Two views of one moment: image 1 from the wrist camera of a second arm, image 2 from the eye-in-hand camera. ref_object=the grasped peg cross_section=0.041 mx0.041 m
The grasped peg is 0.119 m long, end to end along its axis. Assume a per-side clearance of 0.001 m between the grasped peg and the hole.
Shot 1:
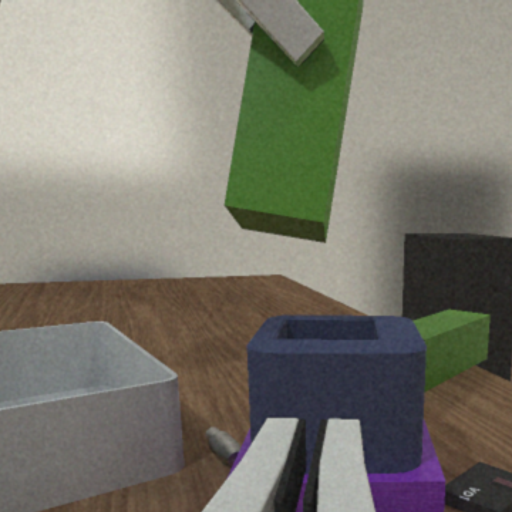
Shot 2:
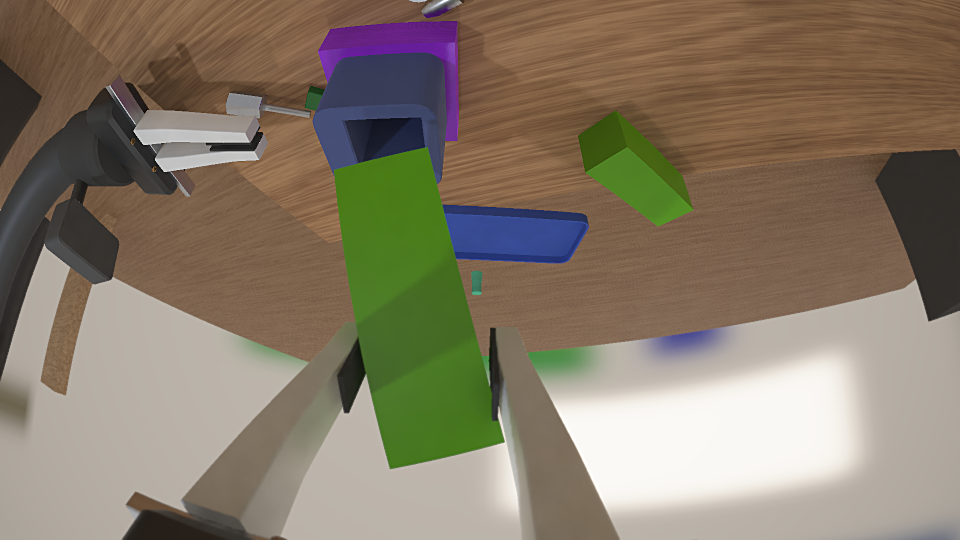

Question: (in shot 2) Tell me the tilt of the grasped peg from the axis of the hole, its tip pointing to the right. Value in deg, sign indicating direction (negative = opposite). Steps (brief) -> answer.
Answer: Tip at [388, 182]
50 mm back along its center line: [408, 283]
If it were straight, that would be at [372, 280]
The difference has a component of 36.2 px to the right
At about 2.42 px/mm, that's 36.2 / 2.42 = 15.0 mm
Its rear end leans asin(15.0 / 50) = 17° that way, so its tip points to the left
So: -17
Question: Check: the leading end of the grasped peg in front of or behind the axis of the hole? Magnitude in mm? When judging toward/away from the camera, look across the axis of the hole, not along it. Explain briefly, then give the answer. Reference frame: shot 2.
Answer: Shot 2: tip at [388, 182], hole at [387, 146]
Shot 1: tip at [279, 225], hole at [329, 327]
Let g be the gap along the axis, d the offset away from shot 2's camera, and s the offset to the right in shot 2
s ≈ 3.6 mm
In shot 2 it looks 16.2 mm out along the axis: 0.74 g + 0.68 d - 0.01 s = 16.2
In shot 1 it looks 45.8 mm out along the axis: 0.98 g - 0.07 d + 0.21 s = 45.8
Solving: g = 44.2 mm, d = -24.3 mm
So: 24.3 mm in front
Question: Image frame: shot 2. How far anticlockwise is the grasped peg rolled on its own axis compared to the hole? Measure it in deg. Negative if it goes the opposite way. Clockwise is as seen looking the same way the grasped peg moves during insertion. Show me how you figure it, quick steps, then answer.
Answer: Across its tip, its midline runs from [345, 192] to [431, 172]
Matched to the hole, that would run from [346, 192] to [431, 172]
So it's rolled about 0°
So: 0
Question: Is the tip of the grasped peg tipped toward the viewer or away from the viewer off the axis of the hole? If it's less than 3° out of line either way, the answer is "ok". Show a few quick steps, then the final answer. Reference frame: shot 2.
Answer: If it were straight, the grasped peg would be seen about 53° from end-on
It's seen about 58° from end-on
Its rear end leans 58 - 53 = 5° away from the viewer, so its tip points toward the viewer
So: Toward
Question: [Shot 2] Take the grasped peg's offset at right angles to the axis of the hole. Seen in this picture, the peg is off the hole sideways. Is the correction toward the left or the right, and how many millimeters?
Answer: Toward the left, 3.6 mm
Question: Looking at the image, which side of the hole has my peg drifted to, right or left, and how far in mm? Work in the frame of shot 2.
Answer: Right, 3.6 mm
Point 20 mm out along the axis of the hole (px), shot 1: [328, 283]
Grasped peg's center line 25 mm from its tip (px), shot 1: [288, 171]
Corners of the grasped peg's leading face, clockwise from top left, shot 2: [333, 169], [427, 147], [433, 193], [356, 211]
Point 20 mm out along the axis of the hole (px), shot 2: [382, 172]
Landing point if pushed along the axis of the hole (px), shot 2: [400, 117]
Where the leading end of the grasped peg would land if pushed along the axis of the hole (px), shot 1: [281, 322]
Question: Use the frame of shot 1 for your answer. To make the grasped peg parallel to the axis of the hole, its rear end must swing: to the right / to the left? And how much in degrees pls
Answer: 10° left
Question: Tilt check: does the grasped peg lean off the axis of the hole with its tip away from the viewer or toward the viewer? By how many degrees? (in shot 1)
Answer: 15° toward
